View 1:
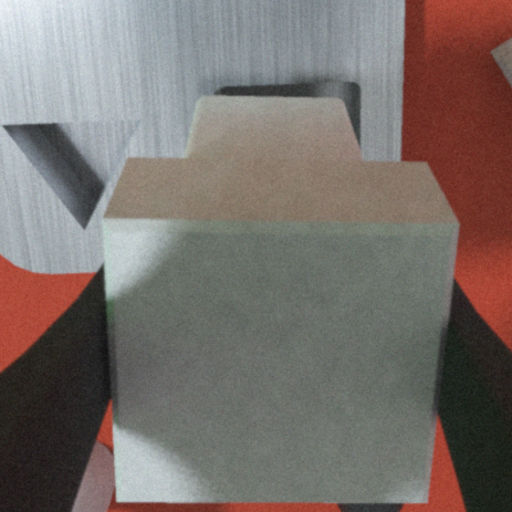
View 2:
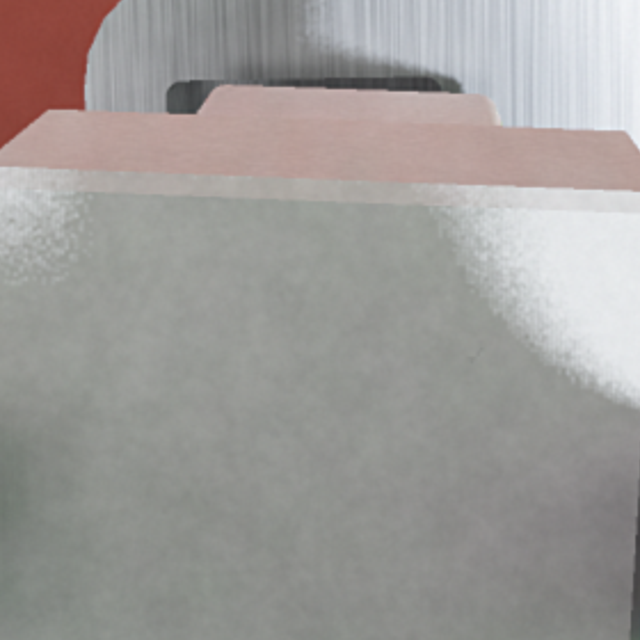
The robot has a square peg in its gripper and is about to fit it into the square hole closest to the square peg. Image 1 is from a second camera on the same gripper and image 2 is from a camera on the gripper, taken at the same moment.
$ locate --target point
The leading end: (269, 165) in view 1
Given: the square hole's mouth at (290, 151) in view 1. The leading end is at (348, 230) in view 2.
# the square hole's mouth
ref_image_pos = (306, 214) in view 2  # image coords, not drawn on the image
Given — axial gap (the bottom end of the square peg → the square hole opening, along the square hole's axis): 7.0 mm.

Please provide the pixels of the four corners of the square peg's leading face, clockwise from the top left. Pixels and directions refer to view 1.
(196, 95), (345, 98), (337, 231), (197, 229)
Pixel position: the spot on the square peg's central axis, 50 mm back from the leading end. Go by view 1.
(274, 308)
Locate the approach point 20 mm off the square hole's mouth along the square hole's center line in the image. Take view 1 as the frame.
(296, 192)
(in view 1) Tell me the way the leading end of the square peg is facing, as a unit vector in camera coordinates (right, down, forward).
[-0.02, -0.34, 0.94]
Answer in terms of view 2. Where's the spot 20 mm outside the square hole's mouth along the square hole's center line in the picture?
(291, 268)
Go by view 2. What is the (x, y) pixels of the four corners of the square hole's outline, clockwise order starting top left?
(164, 80), (442, 76), (447, 346), (175, 348)
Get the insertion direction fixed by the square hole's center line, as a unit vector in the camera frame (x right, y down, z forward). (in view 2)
[0.06, -0.14, 0.99]
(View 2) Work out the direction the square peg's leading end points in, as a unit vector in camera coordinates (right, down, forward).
[0.05, -0.14, 0.99]
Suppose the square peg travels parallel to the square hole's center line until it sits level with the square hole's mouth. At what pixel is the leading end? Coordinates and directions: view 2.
(351, 213)
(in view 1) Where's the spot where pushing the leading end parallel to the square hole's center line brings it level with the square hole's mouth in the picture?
(268, 152)
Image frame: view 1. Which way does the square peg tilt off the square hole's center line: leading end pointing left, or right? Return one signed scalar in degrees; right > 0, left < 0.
+1
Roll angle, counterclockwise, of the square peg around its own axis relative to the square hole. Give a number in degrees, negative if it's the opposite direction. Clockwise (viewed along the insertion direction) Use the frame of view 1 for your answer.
-3
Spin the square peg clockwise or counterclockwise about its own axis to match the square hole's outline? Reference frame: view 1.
counterclockwise
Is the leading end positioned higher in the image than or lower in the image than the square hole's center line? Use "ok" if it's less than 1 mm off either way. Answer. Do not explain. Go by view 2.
ok
